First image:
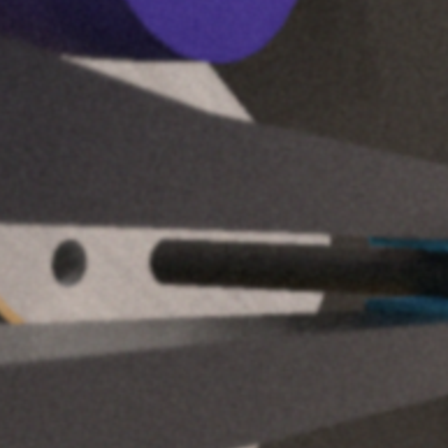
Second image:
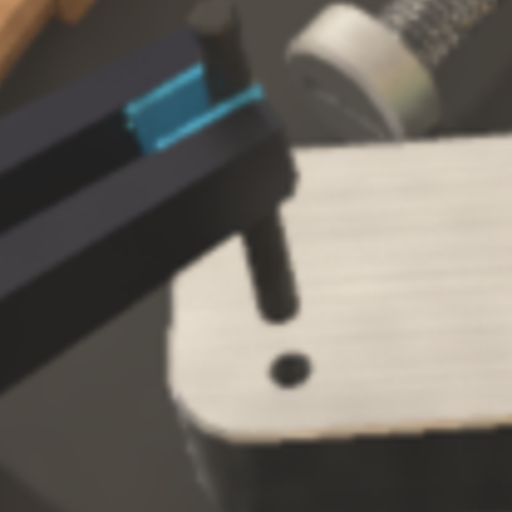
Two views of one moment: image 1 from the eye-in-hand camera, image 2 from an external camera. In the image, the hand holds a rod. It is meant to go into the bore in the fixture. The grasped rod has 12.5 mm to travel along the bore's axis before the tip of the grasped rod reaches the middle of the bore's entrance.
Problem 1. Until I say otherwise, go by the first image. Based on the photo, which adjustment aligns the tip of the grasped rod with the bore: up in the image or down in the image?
down
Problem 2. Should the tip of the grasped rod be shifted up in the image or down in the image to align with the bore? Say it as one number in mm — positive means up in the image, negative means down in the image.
-1.0
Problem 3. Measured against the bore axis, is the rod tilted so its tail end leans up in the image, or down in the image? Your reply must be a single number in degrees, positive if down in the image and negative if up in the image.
-1.3
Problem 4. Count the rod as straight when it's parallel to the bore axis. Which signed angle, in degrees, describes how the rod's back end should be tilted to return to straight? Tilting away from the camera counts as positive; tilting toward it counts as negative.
-1.8°
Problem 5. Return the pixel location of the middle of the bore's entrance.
[69, 263]
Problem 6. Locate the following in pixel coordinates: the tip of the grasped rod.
[160, 261]
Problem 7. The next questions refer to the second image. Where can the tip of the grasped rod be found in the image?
[279, 309]
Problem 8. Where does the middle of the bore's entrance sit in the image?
[290, 369]
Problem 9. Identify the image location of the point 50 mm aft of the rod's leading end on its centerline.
[226, 72]
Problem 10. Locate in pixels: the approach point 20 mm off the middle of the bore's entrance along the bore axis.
[268, 287]
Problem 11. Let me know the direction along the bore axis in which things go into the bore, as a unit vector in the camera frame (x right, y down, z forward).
[0.04, 0.62, 0.79]
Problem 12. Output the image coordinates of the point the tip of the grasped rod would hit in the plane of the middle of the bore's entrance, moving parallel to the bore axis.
[293, 360]
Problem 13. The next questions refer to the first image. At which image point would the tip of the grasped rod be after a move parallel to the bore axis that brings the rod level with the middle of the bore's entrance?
[76, 255]
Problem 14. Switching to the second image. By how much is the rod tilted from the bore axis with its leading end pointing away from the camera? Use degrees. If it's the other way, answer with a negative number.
-1.8
